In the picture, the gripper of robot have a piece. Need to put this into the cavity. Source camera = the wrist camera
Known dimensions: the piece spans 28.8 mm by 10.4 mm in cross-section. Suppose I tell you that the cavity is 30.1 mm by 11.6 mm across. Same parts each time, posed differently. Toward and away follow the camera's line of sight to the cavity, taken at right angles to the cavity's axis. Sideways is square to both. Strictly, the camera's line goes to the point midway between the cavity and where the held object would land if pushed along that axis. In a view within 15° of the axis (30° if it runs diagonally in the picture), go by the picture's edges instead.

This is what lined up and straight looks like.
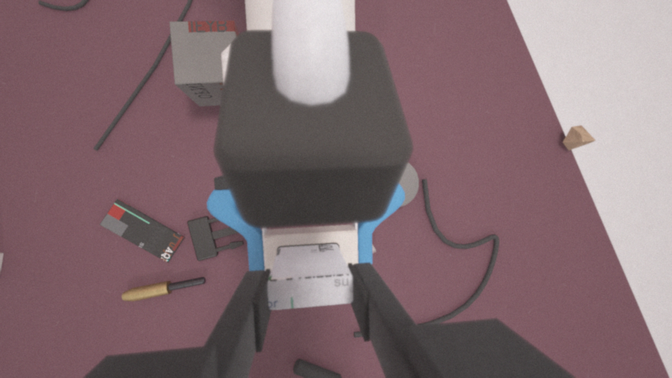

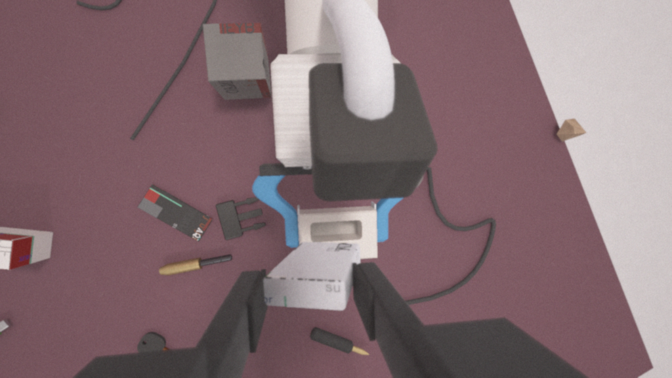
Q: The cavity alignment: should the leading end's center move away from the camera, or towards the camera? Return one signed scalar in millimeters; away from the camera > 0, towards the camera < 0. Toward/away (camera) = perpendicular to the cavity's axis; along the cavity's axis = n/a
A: -0.6

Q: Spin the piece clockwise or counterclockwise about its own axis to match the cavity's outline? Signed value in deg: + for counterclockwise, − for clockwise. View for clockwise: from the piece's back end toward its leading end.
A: 0

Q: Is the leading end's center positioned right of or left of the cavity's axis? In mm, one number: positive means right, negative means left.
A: -7.1
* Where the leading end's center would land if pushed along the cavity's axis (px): [325, 236]

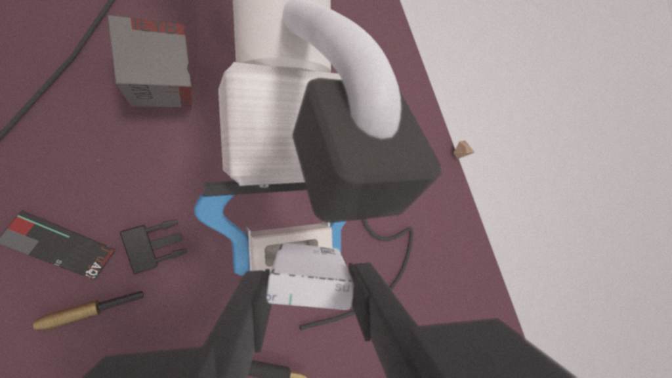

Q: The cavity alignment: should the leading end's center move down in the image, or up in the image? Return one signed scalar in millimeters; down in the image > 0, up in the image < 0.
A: 3.4

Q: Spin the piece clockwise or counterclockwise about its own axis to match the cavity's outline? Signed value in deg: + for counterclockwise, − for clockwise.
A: 10

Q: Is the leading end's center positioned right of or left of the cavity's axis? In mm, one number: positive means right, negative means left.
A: 1.3
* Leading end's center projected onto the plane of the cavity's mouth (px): [294, 246]

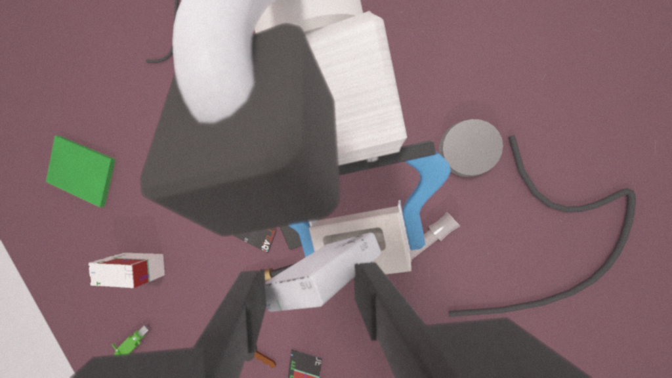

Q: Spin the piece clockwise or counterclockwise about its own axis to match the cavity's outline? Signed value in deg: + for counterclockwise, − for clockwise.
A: -11

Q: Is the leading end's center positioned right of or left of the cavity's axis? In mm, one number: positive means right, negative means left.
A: 0.6
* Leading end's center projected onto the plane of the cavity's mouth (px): [354, 243]

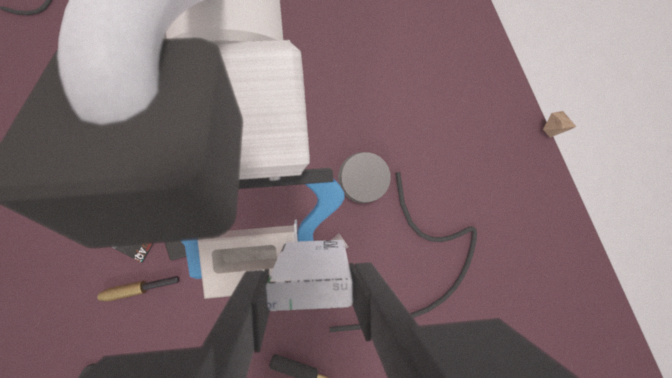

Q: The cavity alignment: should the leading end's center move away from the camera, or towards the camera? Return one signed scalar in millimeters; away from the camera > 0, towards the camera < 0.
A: 14.3

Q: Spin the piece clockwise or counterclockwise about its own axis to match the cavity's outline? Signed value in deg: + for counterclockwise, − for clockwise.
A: 2

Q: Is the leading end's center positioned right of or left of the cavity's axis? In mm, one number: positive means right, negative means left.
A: 29.8
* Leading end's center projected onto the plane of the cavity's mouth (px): [314, 250]

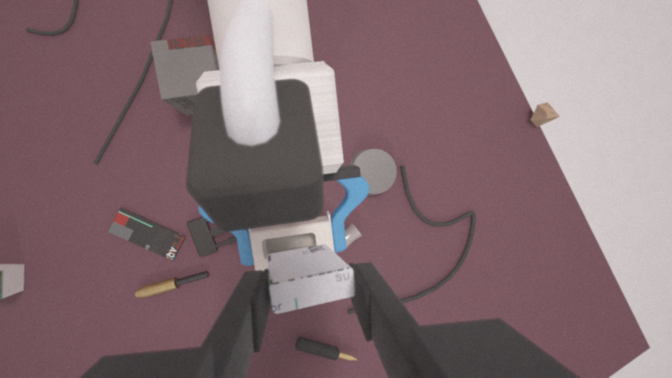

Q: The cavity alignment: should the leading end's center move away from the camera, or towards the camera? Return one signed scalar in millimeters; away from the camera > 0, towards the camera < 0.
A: 1.5

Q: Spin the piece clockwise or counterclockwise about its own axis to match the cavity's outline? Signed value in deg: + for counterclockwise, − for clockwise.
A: 0

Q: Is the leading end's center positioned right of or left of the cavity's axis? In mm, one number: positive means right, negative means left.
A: 5.3
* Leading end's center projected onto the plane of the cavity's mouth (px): [299, 244]
